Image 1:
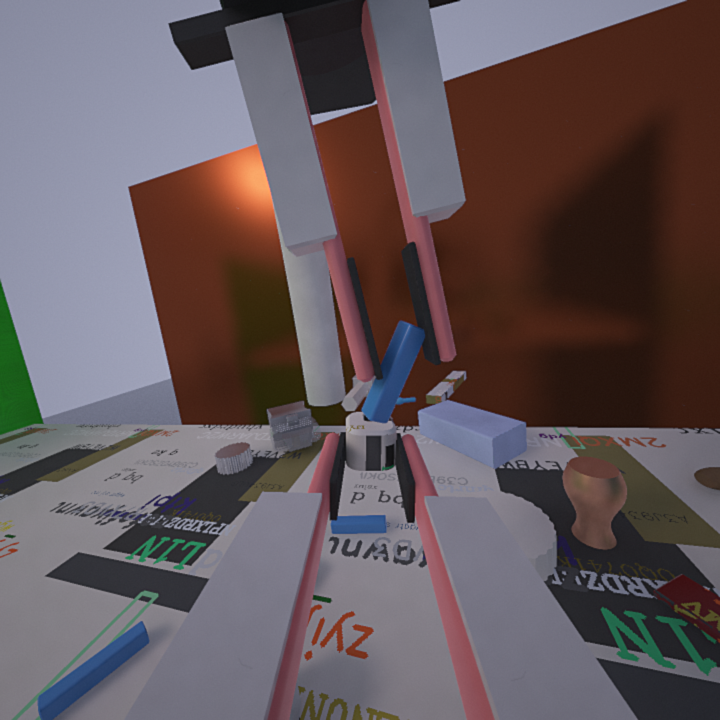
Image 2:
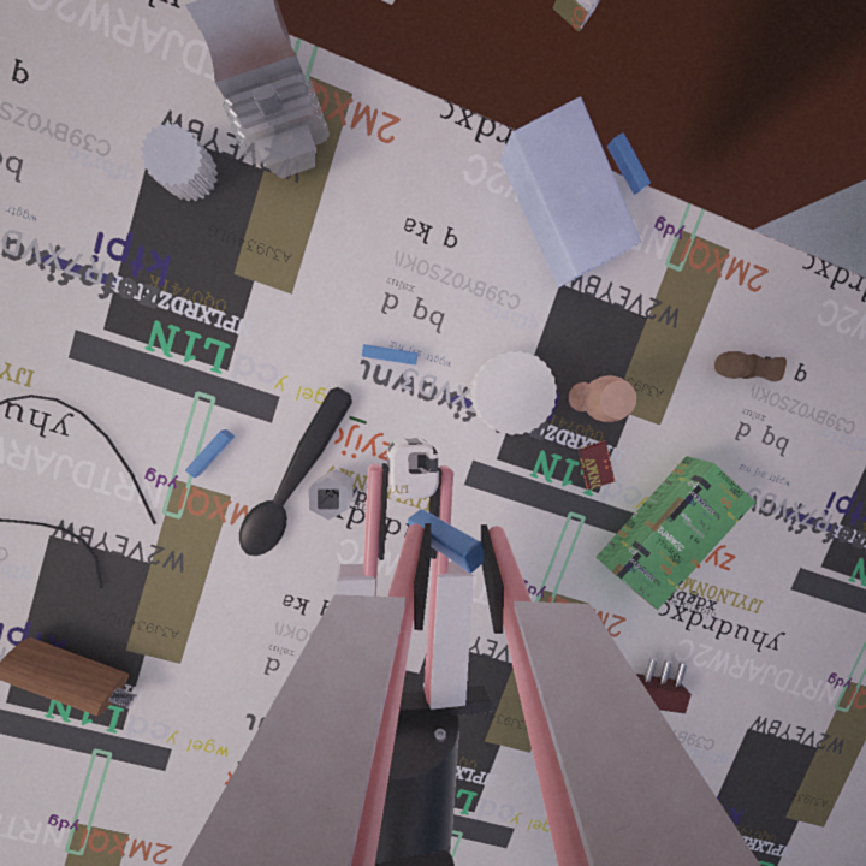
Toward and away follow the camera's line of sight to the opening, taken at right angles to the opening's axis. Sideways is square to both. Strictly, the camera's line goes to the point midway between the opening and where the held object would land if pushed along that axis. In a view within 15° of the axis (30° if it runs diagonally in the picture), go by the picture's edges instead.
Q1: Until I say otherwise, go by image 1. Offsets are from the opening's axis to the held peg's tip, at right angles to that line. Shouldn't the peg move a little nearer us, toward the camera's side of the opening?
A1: No
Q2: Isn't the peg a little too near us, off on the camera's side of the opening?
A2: Yes
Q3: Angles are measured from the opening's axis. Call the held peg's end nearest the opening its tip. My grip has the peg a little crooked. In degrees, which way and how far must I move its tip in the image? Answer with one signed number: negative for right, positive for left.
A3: -22°
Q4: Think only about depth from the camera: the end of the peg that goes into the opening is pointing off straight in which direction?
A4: Toward the camera
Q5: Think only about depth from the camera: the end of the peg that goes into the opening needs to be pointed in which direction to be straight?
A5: Away from the camera
